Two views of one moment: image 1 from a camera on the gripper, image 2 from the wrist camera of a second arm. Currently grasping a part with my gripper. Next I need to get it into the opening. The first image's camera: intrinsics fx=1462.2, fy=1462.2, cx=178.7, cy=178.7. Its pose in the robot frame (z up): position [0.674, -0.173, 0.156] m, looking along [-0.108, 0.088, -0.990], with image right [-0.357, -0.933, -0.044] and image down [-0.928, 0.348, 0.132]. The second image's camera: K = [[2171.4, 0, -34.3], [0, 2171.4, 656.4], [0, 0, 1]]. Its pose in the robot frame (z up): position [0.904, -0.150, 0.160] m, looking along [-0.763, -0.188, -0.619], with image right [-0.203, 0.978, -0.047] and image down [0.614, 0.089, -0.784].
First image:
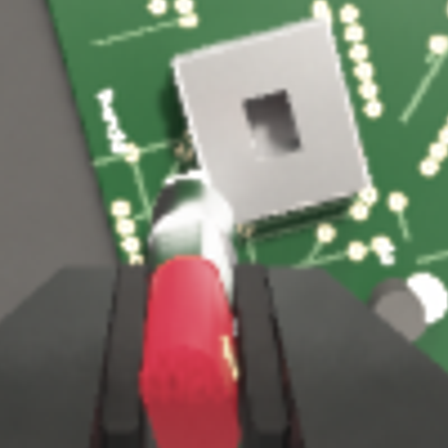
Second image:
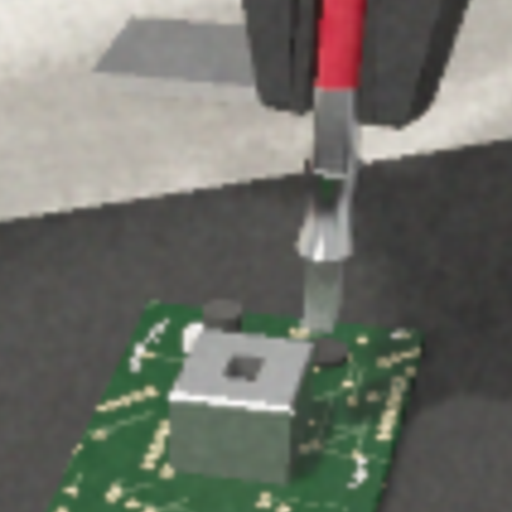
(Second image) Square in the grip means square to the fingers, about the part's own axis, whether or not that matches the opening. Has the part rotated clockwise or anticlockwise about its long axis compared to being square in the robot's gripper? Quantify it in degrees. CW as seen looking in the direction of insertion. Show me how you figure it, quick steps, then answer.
Across its leading end, its midline runs from x=305, y=322 to x=335, y=325
Square in the fingers, that would run from x=306, y=320 to x=334, y=326
So it's rolled about 17° anticlockwise
Answer: anticlockwise, 17 degrees
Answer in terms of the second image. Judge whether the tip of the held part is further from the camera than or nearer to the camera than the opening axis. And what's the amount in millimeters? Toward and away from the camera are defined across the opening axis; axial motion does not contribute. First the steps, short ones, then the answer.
Leading end at x=320, y=323, opening at x=243, y=367
Gap along the axis ≈ 5.0 mm
Pushed straight in, it lands at x=318, y=357
Its miss has a component of 11.8 px further from the camera
Scale that way ≈ 3.97 px/mm
Offset = 11.8 / 3.97 = 3.0 mm
Answer: further, 3.0 mm
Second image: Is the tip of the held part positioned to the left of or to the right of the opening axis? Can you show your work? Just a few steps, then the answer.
Leading end at x=320, y=323, opening at x=243, y=367
Gap along the axis ≈ 5.0 mm
Pushed straight in, it lands at x=318, y=357
Its miss has a component of 73.8 px to the right
Scale that way ≈ 7.8 px/mm
Offset = 73.8 / 7.8 = 9.5 mm
Answer: right
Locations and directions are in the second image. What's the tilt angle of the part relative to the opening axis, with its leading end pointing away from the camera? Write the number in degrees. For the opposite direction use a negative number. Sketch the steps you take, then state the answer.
Leading end at x=320, y=323
30 mm back along its center line: x=339, y=92
If it were straight, that would be at x=333, y=103
The difference has a component of 12.3 px further from the camera
At about 3.49 px/mm, that's 12.3 / 3.49 = 3.5 mm
Its tail end leans asin(3.5 / 30) = 7° that way, so its leading end points nearer to the camera
Answer: -7
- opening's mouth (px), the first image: x=272, y=125
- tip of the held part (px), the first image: x=194, y=200
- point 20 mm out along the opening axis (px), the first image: x=276, y=148
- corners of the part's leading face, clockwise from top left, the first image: x=167, y=179, x=206, y=167, x=222, y=221, x=183, y=232
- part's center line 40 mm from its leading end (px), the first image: x=191, y=353
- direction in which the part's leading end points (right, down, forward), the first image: [0.02, -0.25, 0.97]
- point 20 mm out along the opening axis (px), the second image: x=249, y=227
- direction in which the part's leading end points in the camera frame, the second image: [0.01, 0.85, 0.53]
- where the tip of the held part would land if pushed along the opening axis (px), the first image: x=196, y=192
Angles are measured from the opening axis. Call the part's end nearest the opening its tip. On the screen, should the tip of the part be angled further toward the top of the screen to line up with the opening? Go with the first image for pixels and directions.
No
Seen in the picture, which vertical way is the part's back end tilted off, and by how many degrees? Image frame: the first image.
Down, 7°
